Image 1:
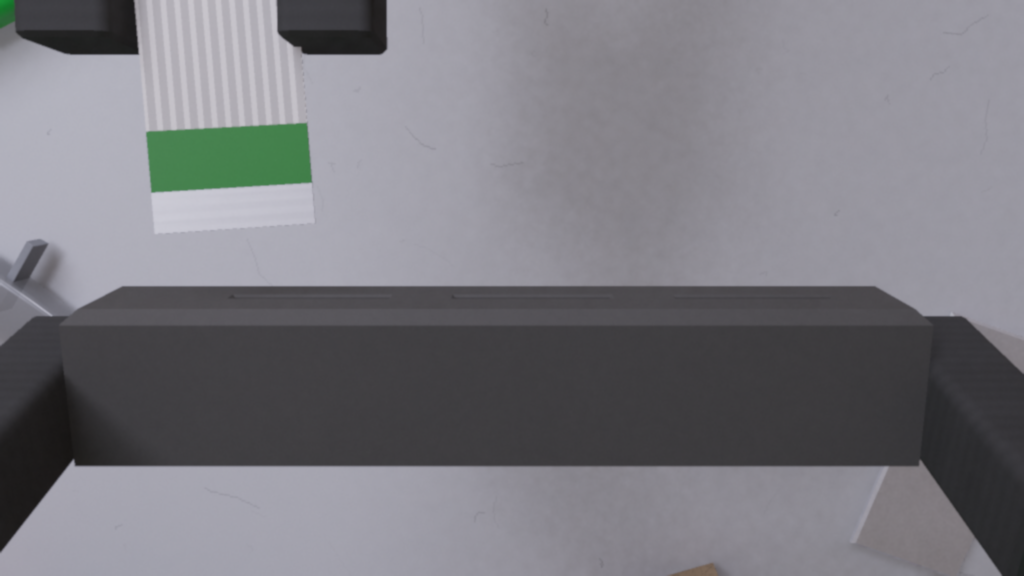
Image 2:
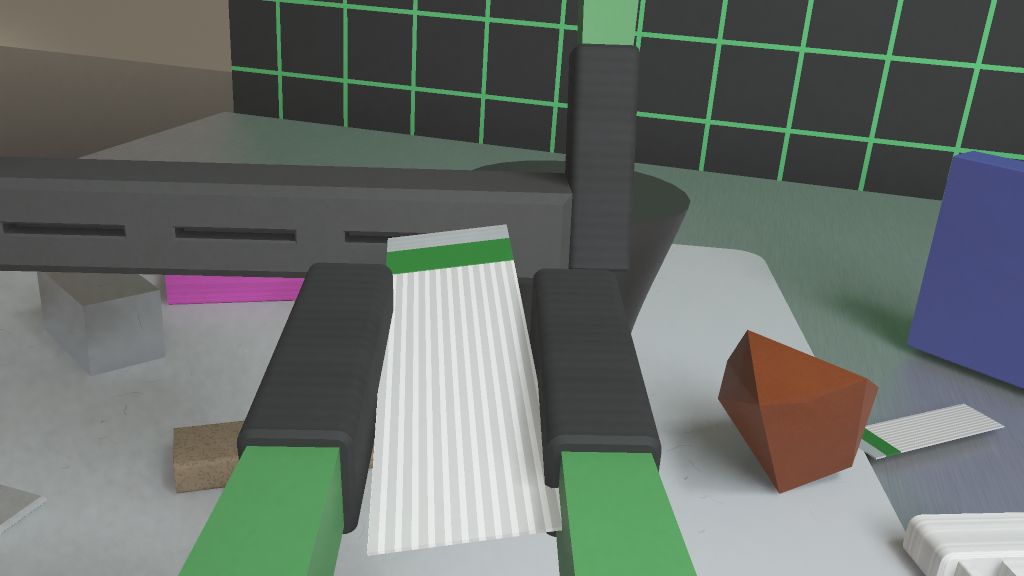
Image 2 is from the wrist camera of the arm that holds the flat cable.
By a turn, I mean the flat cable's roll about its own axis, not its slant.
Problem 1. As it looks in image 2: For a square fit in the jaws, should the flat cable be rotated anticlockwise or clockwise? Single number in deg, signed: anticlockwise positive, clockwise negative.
-7
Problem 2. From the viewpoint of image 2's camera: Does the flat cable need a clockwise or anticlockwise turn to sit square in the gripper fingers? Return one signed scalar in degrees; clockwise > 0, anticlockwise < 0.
+7
